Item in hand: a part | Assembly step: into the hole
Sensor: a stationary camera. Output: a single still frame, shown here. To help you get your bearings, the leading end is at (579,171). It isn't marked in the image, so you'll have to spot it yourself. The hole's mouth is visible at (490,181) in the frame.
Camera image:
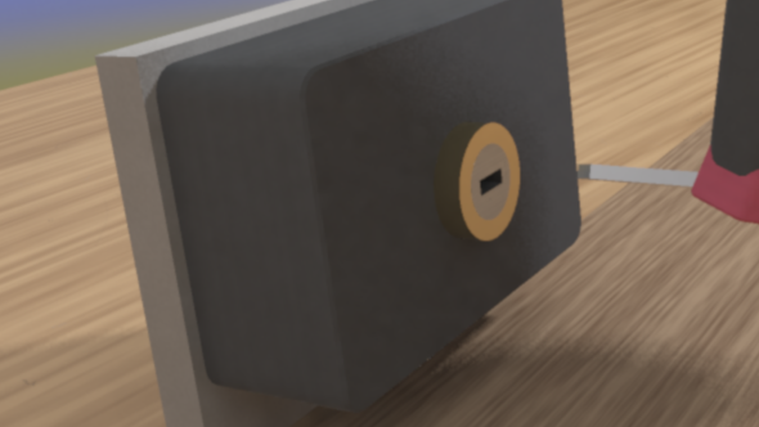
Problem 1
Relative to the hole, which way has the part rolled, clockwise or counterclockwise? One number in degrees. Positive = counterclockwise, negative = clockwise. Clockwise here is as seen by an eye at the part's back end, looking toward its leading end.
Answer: -23

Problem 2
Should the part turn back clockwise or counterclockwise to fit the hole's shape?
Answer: counterclockwise

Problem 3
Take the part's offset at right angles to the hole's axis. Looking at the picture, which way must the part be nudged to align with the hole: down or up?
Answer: Down

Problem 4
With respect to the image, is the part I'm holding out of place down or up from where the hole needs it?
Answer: up

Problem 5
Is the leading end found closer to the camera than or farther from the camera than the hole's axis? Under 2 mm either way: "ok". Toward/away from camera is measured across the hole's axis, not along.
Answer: Farther

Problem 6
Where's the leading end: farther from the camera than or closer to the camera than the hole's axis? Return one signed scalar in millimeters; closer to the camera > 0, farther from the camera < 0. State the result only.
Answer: -6.2

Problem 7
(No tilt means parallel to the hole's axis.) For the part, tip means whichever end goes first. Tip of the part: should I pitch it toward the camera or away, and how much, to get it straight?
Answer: Away, 7°

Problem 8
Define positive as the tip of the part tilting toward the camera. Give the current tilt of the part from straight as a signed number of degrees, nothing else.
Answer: 7
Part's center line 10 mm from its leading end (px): (637,176)
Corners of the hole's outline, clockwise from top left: (479,180), (500,167), (502,182), (480,196)
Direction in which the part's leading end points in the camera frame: [-0.92, -0.06, 0.38]
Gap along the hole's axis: 13.4 mm
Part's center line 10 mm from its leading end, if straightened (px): (635,175)
